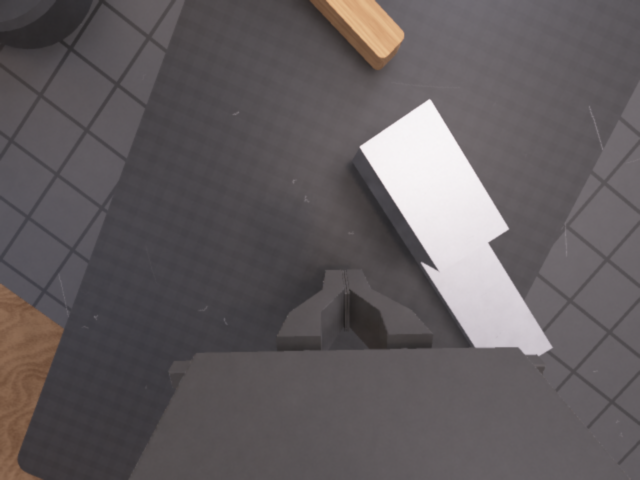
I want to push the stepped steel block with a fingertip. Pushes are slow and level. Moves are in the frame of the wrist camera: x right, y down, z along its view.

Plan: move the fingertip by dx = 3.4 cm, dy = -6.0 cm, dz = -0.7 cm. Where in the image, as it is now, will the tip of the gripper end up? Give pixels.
(409, 175)

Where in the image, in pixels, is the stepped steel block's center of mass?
(437, 221)

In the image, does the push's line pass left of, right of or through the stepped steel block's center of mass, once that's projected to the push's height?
Left of it

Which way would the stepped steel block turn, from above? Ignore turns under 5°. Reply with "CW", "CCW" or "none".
CW
